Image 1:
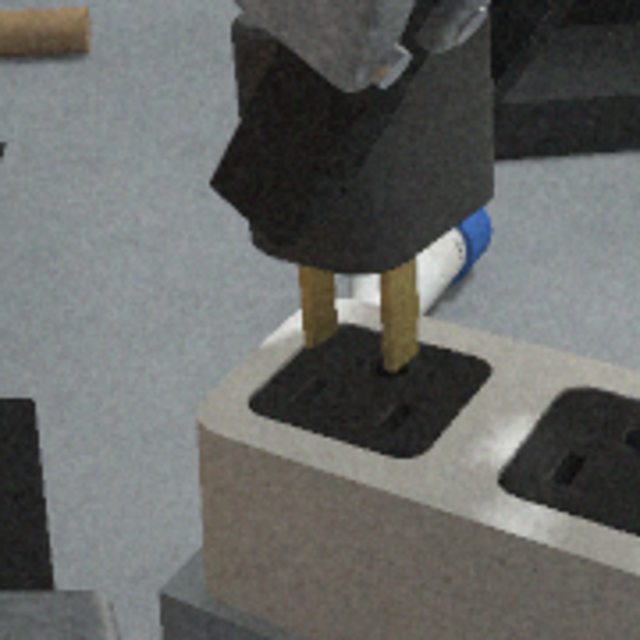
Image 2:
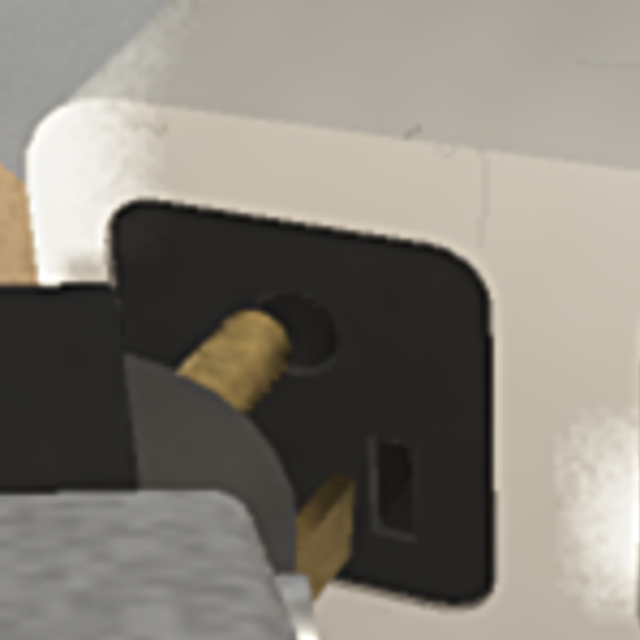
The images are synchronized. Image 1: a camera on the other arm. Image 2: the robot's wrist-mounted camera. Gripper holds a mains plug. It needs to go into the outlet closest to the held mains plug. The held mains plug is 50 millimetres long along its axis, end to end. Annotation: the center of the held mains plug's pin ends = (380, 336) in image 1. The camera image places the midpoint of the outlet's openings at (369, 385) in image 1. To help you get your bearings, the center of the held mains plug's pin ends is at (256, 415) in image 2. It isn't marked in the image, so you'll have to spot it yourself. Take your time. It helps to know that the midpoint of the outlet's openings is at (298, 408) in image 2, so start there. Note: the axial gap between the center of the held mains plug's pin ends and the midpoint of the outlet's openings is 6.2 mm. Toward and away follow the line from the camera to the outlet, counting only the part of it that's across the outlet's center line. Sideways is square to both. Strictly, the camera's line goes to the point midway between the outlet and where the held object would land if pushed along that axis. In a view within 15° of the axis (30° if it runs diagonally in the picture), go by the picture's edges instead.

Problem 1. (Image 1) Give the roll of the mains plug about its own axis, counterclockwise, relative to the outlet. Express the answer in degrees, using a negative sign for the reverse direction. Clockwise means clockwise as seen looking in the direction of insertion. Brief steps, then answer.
Across its tip, its midline runs from (337, 324) to (426, 348)
Matched to the outlet, that would run from (334, 327) to (428, 346)
So it's rolled about 6° clockwise
So: -6
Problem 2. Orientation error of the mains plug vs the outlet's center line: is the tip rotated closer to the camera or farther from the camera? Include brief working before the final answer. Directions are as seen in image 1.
If it were straight, the mains plug would be seen about 59° from end-on
It's seen about 61° from end-on
Its back end leans 61 - 59 = 2° farther from the camera, so its tip points closer to the camera
So: closer
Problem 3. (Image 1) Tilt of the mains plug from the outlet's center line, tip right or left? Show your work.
Tip at (380, 336)
20 mm back along its center line: (372, 207)
If it were straight, that would be at (382, 209)
The difference has a component of 9.4 px left
At about 7.62 px/mm, that's 9.4 / 7.62 = 1.2 mm
Its back end leans asin(1.2 / 20) = 3° that way, so its tip points right
So: right
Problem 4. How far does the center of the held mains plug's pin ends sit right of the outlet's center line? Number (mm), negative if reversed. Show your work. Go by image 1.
Tip at (380, 336), outlet at (369, 385)
Gap along the axis ≈ 6.2 mm
Pushed straight in, it lands at (380, 373)
Its miss has a component of 10.1 px right
Scale that way ≈ 7.29 px/mm
Offset = 10.1 / 7.29 = 1.4 mm
So: 1.4
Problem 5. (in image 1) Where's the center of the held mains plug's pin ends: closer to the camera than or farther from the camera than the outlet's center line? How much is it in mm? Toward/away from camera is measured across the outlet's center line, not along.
3.2 mm farther
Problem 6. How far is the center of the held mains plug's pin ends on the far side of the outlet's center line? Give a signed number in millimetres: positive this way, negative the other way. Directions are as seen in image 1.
3.2
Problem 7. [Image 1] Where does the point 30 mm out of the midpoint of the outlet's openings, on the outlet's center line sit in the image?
(371, 194)
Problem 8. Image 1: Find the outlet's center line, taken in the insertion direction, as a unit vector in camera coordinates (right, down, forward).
[0.11, 0.90, 0.41]
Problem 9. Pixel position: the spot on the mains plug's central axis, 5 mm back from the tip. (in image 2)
(219, 457)
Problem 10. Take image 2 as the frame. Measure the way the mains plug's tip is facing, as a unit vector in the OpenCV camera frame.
[0.54, -0.45, 0.71]
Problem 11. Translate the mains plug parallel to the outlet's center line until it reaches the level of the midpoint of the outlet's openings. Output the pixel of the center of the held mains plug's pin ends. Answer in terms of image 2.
(294, 364)
